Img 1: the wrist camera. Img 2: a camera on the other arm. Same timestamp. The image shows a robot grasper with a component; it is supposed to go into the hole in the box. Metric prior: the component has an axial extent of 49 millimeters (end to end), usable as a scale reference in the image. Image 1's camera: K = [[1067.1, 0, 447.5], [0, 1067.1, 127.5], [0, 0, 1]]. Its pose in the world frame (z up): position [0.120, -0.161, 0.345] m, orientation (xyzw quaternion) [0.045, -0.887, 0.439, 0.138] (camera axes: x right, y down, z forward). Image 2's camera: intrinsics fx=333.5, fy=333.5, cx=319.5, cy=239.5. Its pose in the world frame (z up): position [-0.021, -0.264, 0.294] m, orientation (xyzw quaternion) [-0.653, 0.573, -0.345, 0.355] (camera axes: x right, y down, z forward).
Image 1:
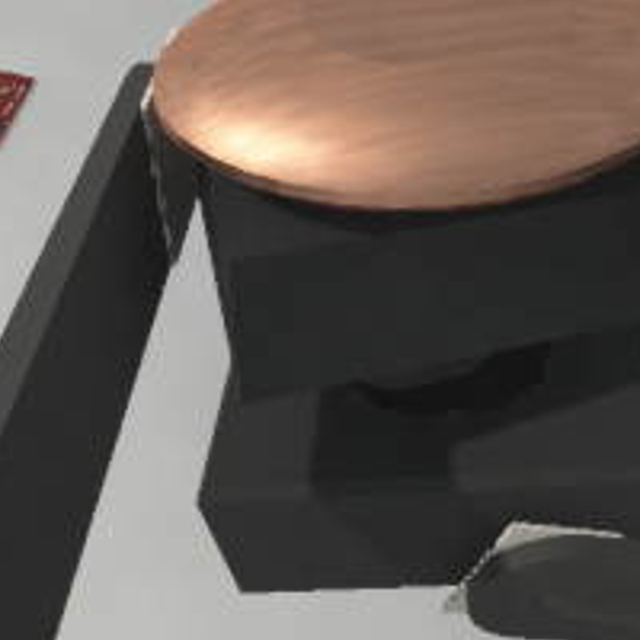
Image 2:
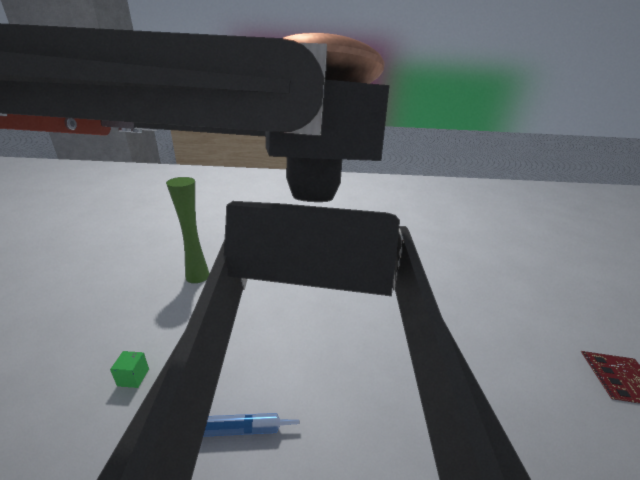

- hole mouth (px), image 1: [447, 345]
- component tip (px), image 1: [414, 339]
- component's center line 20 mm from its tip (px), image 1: [423, 224]
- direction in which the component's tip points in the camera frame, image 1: [-0.07, 0.78, 0.62]
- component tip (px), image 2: [311, 196]
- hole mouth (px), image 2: [313, 206]
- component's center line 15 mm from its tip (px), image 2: [313, 154]
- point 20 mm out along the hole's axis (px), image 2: [318, 149]
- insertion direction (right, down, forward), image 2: [-0.08, 0.99, 0.11]
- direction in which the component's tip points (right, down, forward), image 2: [-0.05, 0.95, 0.31]
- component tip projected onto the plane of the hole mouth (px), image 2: [311, 206]
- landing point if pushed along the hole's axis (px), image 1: [419, 357]

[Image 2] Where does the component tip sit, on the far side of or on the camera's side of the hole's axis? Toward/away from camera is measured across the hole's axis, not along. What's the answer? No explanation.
far side

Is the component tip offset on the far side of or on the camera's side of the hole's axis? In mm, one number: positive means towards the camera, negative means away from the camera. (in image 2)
-4

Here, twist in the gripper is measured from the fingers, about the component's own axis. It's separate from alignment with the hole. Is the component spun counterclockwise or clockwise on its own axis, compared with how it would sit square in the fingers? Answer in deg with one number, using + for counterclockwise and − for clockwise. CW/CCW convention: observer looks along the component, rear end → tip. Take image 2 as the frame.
19

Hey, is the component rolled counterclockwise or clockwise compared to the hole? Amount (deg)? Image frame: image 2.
20 deg counterclockwise

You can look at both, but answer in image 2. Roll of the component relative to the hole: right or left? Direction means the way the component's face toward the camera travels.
right

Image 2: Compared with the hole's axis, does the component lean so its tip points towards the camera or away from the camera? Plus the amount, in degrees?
12 deg away

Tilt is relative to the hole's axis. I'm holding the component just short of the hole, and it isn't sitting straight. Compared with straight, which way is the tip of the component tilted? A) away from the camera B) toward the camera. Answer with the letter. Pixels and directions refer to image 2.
A

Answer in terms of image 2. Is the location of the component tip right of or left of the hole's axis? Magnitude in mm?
1 mm left
